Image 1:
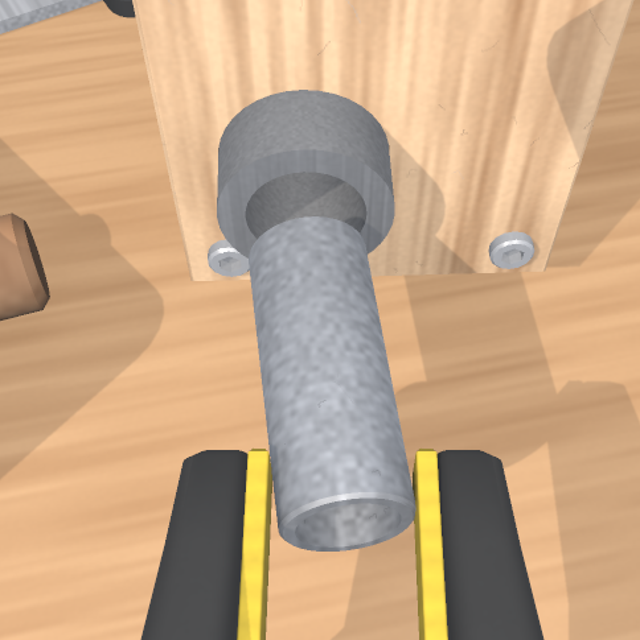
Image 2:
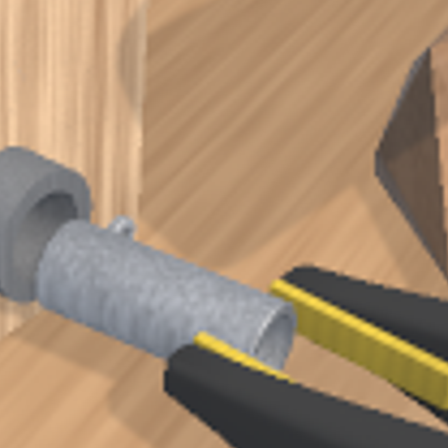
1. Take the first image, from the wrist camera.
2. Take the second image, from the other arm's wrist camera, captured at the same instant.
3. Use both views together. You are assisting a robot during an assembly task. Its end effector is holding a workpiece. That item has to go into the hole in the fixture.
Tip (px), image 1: [307, 257]
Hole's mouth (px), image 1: [306, 216]
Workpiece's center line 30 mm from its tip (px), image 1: [348, 524]
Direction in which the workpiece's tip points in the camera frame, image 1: [-0.14, -0.86, 0.49]
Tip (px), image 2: [64, 264]
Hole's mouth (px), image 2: [45, 236]
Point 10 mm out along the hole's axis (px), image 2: [107, 266]
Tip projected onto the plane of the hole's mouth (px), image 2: [45, 255]
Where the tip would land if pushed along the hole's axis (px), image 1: [306, 234]

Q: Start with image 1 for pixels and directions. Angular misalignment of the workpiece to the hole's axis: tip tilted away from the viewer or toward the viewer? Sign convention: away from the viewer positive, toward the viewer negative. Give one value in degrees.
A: -0.2

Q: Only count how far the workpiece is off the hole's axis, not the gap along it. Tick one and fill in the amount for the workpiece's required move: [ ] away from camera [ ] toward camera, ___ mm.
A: Toward camera, 2.8 mm

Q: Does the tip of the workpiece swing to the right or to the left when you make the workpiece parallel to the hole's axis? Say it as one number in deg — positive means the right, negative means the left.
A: 5.1

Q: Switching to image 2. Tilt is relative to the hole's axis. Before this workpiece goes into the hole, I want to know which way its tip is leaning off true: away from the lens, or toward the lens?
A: Toward the lens

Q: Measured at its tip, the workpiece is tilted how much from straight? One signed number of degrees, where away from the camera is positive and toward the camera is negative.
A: -4.0°
